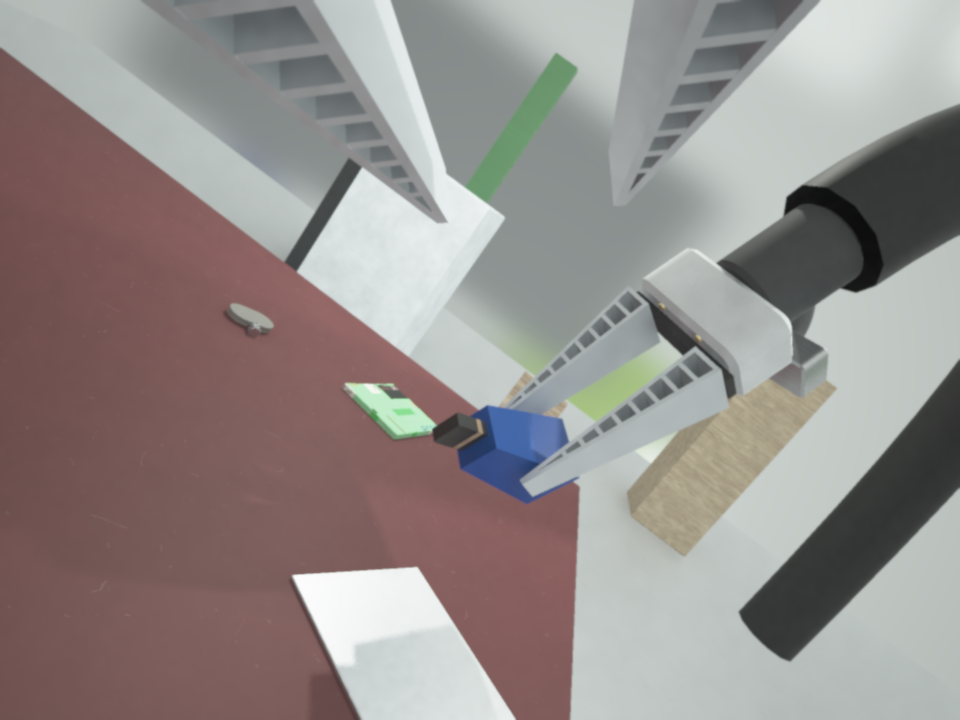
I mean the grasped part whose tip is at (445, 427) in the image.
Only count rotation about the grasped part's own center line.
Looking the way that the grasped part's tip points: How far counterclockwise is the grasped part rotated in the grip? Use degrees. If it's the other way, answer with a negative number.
+19.2
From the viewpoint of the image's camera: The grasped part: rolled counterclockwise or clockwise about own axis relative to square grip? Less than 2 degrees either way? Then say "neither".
clockwise
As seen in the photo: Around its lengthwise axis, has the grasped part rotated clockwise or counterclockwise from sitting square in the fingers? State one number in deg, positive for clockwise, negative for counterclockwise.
+19.2
